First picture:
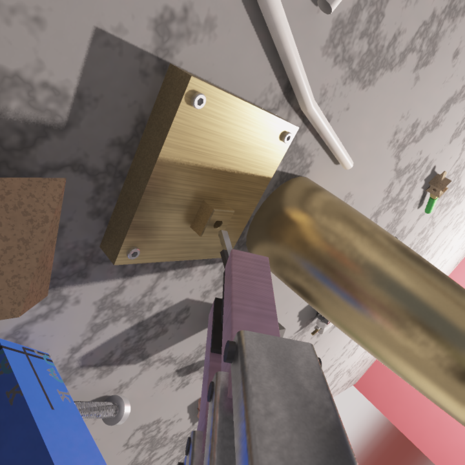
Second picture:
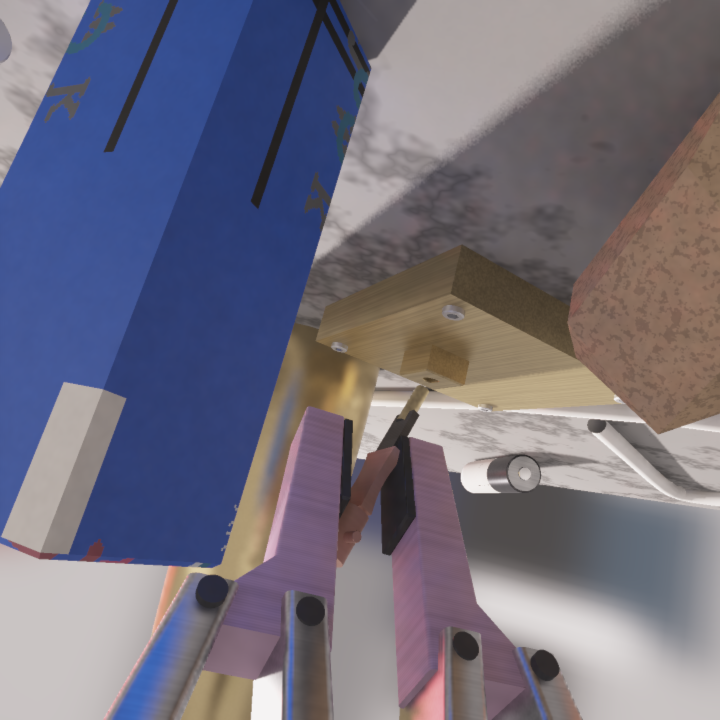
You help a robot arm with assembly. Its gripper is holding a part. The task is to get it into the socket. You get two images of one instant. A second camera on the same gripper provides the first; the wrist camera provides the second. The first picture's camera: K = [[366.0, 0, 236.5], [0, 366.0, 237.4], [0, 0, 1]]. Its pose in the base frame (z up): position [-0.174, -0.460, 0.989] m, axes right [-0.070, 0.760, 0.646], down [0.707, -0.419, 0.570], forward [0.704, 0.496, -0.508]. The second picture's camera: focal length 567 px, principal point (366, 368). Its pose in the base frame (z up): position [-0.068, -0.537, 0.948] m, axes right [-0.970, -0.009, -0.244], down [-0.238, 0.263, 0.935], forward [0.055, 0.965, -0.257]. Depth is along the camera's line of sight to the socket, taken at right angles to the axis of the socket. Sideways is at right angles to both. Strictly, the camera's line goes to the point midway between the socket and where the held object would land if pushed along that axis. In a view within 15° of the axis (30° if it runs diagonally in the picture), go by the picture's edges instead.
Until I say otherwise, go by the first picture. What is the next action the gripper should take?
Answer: Swing the part's tail end 27° up in the image, pivoting on its tip. Move the part 0.1 cm up in the image and 0.1 cm towards the camera. Then slide it straight in.
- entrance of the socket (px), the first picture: (218, 224)
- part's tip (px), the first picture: (222, 231)
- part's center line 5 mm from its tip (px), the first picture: (225, 242)
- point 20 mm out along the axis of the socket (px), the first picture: (252, 254)
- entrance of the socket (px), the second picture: (430, 380)
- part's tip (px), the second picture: (422, 390)
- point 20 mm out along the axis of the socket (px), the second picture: (414, 454)
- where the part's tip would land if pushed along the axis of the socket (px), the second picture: (425, 378)
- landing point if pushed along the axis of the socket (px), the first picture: (217, 227)
